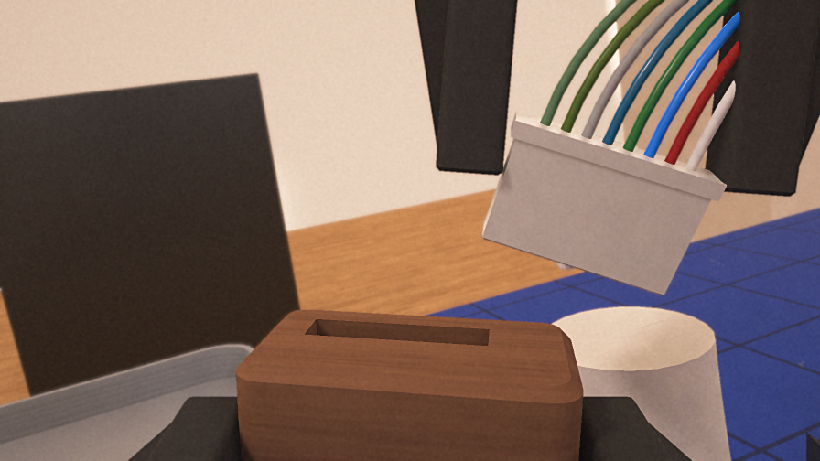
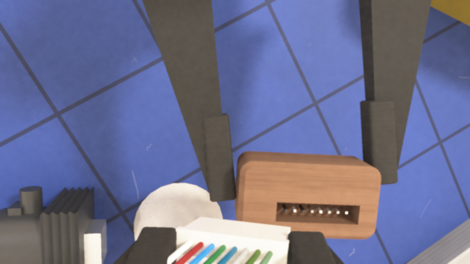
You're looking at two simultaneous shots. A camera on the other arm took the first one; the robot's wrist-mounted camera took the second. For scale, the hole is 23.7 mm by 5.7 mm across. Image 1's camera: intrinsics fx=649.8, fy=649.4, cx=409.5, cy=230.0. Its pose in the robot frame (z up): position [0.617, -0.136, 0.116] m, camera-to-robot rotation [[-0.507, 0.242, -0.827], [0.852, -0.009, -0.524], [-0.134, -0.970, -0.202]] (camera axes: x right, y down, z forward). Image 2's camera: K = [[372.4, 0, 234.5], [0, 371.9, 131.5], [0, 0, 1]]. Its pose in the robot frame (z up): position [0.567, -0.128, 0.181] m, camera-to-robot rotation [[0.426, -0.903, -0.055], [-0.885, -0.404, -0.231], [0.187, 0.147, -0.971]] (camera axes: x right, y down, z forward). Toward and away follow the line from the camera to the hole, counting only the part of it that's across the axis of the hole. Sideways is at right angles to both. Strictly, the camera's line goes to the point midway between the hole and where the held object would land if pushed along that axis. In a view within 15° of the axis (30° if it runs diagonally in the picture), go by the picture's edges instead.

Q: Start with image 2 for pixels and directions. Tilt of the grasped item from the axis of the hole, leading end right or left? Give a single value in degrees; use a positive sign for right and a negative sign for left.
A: 10
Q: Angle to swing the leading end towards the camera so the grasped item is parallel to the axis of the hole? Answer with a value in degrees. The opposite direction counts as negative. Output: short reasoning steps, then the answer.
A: Leading end at (243, 231)
10 mm back along its center line: (234, 241)
If it were straight, that would be at (247, 249)
The difference has a component of 11.0 px closer to the camera
At about 4.19 px/mm, that's 11.0 / 4.19 = 2.6 mm
Its back end leans asin(2.6 / 10) = 15° that way, so its leading end points farther from the camera
Final answer: 15
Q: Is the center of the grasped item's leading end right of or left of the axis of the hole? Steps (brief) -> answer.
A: Leading end at (243, 231), hole at (317, 213)
Gap along the axis ≈ 10.3 mm
Pushed straight in, it lands at (241, 216)
Its miss has a component of 71.0 px left
Scale that way ≈ 3.56 px/mm
Offset = 71.0 / 3.56 = 19.9 mm
Final answer: Left
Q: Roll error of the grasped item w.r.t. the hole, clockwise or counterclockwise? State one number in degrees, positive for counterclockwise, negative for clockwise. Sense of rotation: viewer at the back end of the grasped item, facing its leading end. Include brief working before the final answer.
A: Across its leading end, its midline runs from (200, 226) to (289, 237)
Matched to the hole, that would run from (200, 225) to (289, 237)
So it's rolled about 1° counterclockwise
Final answer: 1
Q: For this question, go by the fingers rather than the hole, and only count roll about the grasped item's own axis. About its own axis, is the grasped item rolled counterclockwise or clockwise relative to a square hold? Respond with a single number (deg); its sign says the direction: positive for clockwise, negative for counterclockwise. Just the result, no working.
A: 2
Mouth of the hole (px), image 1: (397, 331)
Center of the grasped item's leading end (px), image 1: (570, 259)
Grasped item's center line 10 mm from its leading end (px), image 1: (600, 187)
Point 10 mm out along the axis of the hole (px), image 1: (398, 258)
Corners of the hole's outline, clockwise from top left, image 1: (316, 319), (489, 329), (488, 345), (303, 334)
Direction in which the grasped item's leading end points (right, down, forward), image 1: [-0.26, 0.88, 0.39]
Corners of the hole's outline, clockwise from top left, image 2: (277, 202), (360, 205), (358, 224), (275, 221)
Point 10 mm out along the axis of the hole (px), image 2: (328, 227)
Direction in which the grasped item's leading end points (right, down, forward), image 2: [0.23, 0.03, 0.97]
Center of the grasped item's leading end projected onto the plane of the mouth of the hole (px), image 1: (565, 336)
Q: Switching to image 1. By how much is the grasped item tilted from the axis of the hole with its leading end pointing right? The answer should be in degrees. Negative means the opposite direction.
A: -16
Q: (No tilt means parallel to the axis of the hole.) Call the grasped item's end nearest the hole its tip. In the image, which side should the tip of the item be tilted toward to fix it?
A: Right
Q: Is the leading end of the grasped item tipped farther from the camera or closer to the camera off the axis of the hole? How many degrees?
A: 9° farther
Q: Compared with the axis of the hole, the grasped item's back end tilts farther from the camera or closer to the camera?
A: Closer
